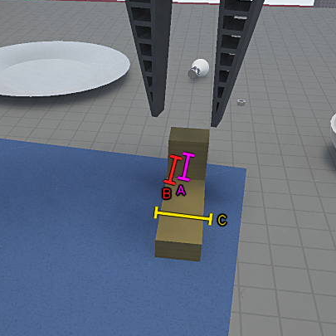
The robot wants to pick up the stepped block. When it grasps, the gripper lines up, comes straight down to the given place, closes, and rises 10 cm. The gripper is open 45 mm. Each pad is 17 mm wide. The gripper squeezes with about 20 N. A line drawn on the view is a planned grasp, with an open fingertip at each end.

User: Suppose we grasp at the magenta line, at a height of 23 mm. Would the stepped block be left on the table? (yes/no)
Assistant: no
